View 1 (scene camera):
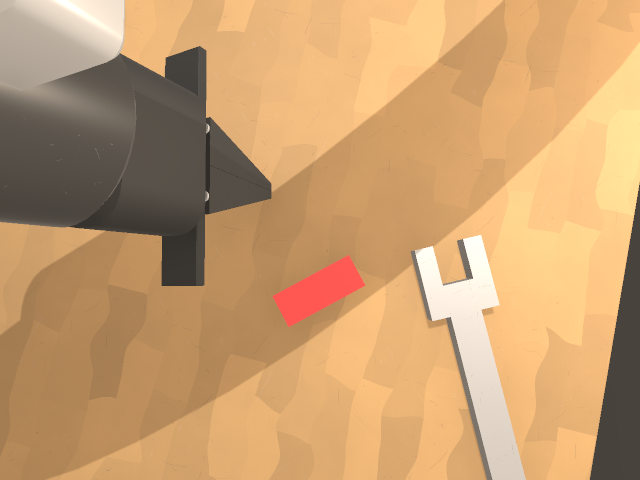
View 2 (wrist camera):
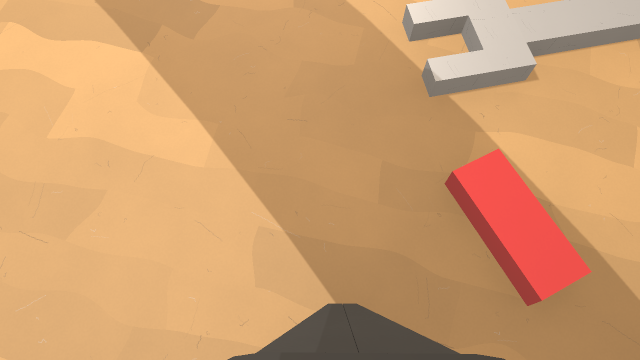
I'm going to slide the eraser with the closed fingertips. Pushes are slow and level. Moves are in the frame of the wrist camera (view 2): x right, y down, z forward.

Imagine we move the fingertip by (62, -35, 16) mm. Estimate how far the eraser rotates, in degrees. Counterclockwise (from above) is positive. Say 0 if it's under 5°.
-20

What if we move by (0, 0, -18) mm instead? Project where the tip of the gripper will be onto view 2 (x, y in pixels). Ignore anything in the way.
(344, 335)

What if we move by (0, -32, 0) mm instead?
(342, 227)

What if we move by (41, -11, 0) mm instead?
(455, 287)

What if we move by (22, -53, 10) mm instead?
(398, 171)
